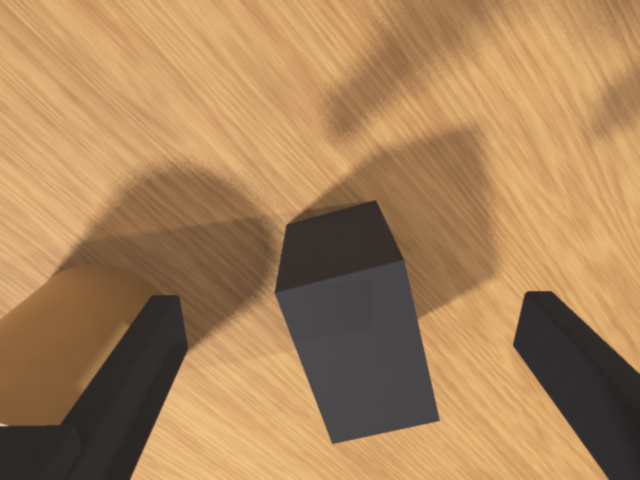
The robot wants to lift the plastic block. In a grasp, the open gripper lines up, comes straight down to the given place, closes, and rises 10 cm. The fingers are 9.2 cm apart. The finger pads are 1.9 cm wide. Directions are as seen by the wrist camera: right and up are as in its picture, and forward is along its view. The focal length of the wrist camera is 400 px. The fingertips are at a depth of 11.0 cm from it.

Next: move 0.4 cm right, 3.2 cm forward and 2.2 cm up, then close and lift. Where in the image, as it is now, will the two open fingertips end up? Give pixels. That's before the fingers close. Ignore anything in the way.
(228, 241) and (485, 239)

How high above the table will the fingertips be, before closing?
4.1 cm

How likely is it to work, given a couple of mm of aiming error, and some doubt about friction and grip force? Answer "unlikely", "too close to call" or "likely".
too close to call
